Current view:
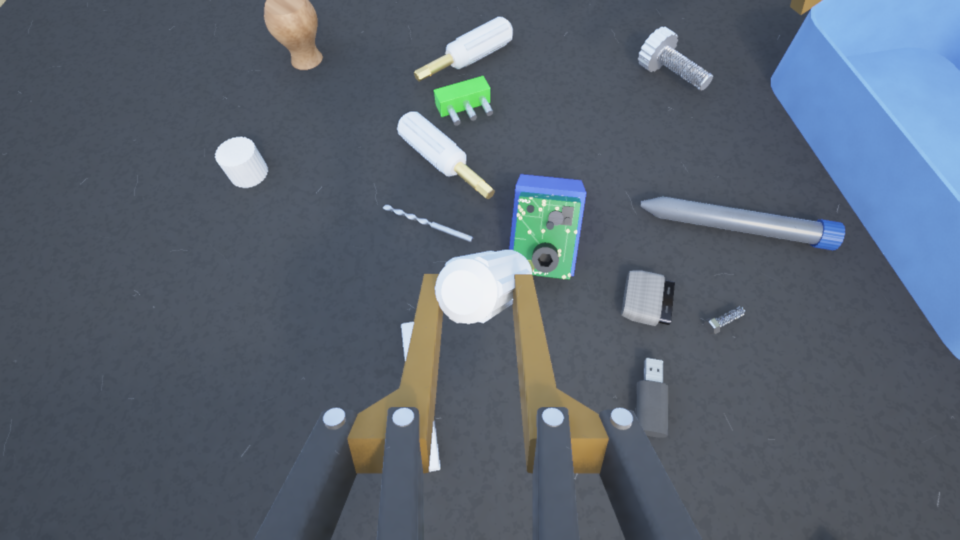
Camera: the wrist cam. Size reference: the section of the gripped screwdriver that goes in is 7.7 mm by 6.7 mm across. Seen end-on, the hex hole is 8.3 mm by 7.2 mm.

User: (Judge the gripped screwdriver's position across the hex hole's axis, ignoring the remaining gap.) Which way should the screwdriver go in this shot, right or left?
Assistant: It should go right.
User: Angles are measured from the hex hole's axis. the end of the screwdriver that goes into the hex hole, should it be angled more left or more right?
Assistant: left
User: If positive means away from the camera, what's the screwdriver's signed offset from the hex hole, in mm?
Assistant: -8.9 mm
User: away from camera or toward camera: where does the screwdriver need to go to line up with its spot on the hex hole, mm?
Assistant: away from camera, 8.9 mm
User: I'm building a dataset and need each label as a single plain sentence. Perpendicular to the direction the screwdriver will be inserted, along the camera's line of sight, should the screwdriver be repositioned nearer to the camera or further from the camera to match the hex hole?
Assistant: It should be repositioned further from the camera.
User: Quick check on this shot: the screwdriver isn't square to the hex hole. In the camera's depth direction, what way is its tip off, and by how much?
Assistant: Away from the camera, 12°
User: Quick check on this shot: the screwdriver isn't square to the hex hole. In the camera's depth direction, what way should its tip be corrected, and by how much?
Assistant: Toward the camera, 12°
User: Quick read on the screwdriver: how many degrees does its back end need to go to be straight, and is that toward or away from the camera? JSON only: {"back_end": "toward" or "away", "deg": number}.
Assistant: {"back_end": "away", "deg": 12}
